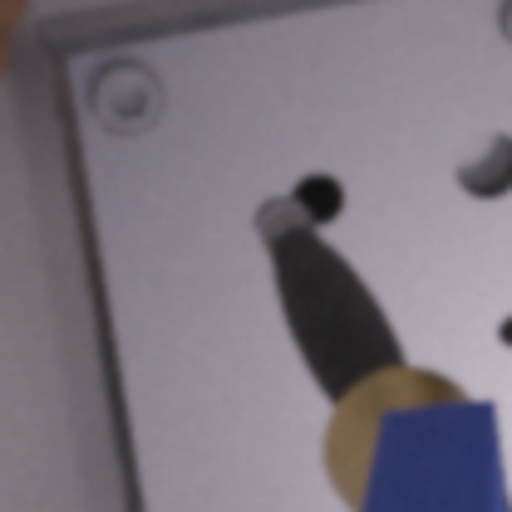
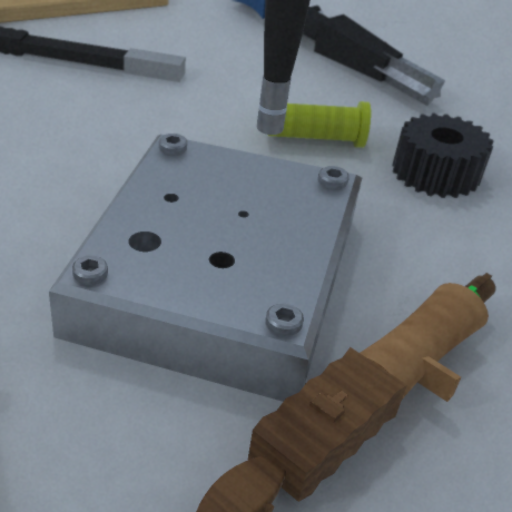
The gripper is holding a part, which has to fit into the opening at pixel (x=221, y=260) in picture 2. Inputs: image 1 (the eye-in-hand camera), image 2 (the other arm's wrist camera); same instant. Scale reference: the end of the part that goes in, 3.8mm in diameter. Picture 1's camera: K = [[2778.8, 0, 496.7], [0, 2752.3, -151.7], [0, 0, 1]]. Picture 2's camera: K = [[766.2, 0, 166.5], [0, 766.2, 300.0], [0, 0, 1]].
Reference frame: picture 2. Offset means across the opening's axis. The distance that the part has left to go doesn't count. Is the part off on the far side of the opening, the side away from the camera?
No
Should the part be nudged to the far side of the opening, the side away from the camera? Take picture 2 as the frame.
Yes
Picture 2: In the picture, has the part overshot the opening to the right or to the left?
It has overshot to the right.
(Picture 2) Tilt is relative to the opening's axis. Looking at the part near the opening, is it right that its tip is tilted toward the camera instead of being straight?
Yes
